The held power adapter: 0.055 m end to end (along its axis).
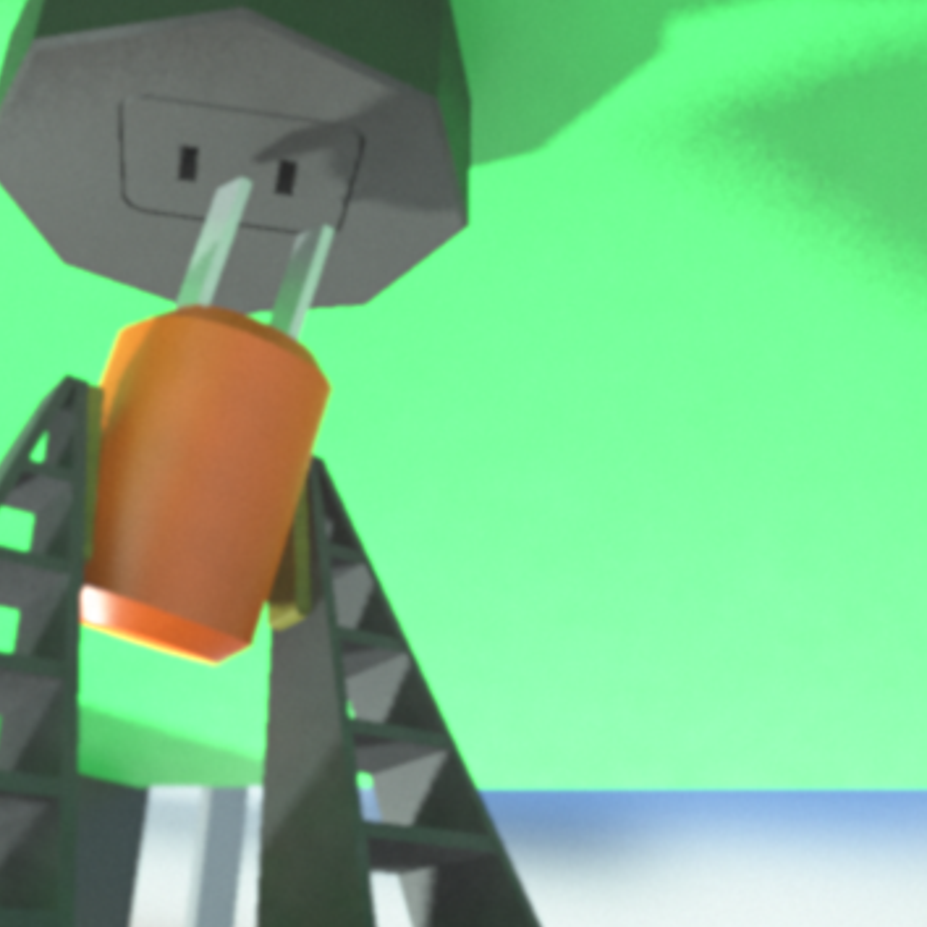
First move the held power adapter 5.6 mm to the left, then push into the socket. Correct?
No. Swing the held power adapter's tail end 11° to the right and 11° nearer to the camera, pivoting on its tip. Roll it 29° anticlockwise, as seen from its tail end. Then make that move, and push it straight in.
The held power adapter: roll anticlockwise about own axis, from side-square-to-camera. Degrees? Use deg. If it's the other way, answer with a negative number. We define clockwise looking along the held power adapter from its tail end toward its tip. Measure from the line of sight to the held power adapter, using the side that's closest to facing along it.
-25
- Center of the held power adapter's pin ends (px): (277,207)
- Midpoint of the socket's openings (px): (237,171)
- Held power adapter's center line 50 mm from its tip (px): (144,590)
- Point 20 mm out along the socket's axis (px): (217,305)
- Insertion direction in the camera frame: [0.10, -0.88, 0.47]
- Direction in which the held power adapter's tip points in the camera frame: [0.30, -0.91, 0.29]
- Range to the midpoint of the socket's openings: 14.4 cm
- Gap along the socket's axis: 4.4 mm
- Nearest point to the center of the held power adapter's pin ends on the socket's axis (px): (233,199)
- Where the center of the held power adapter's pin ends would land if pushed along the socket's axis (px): (280,179)
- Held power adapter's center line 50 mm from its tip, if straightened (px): (230,593)
